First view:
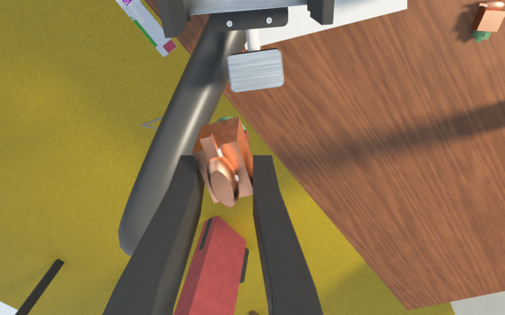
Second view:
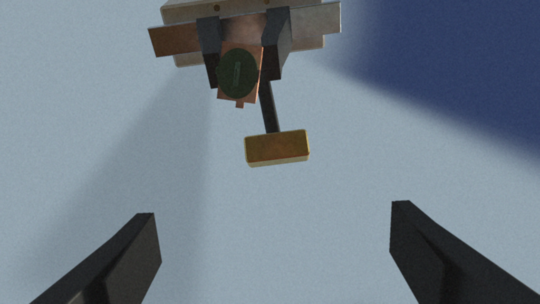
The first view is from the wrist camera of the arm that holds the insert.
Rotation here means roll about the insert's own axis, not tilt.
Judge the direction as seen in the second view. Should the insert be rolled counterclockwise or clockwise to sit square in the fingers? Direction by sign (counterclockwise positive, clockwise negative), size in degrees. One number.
15.3
